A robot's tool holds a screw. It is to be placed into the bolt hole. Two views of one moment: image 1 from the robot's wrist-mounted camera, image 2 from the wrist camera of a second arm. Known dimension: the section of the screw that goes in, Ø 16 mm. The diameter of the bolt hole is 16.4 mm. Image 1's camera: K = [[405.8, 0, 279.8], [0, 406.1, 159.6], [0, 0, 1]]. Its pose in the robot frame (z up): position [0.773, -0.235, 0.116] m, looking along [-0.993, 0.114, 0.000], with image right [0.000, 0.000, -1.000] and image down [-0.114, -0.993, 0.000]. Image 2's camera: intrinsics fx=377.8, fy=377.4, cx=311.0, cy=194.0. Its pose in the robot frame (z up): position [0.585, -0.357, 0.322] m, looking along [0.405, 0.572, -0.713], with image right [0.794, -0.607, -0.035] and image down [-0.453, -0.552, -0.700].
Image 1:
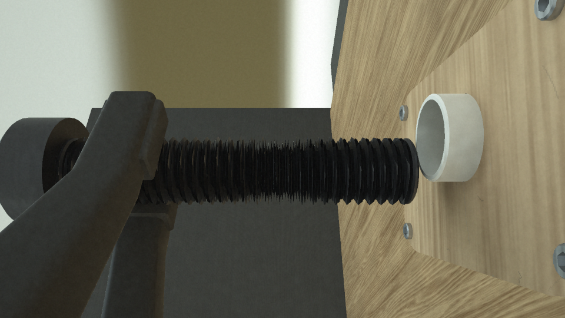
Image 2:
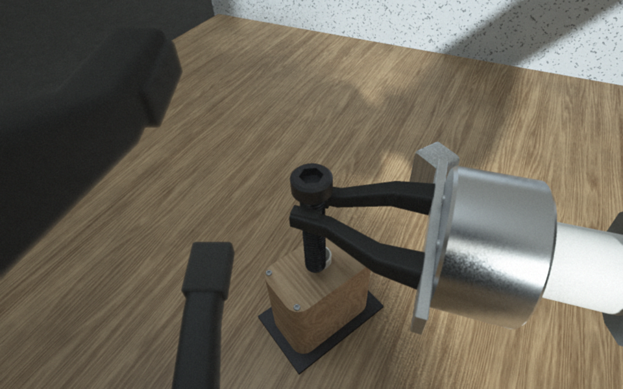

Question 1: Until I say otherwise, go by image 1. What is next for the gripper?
Shift the screw 0.007 m up in the image and 0.008 m toward the camera. Then push it straight in.
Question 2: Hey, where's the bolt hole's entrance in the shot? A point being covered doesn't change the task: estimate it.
(429, 137)
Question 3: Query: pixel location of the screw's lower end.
(408, 170)
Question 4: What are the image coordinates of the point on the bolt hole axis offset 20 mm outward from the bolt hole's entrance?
(336, 137)
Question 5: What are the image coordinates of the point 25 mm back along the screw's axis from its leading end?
(301, 170)
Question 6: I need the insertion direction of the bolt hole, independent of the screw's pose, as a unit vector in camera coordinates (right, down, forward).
[1.00, 0.00, 0.00]
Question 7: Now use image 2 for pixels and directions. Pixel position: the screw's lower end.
(315, 264)
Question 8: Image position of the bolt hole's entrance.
(319, 254)
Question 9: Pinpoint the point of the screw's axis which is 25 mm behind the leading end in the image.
(314, 243)
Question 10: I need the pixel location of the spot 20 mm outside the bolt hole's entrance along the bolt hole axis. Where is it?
(318, 238)
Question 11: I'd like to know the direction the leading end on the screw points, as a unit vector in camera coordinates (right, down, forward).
[0.04, 0.70, 0.71]
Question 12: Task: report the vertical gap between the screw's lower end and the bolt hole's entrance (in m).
0.002 m
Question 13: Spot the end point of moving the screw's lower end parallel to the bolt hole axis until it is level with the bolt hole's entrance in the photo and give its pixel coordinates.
(315, 265)
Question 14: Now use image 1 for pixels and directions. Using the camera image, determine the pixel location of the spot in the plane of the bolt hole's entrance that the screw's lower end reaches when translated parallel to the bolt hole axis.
(417, 170)
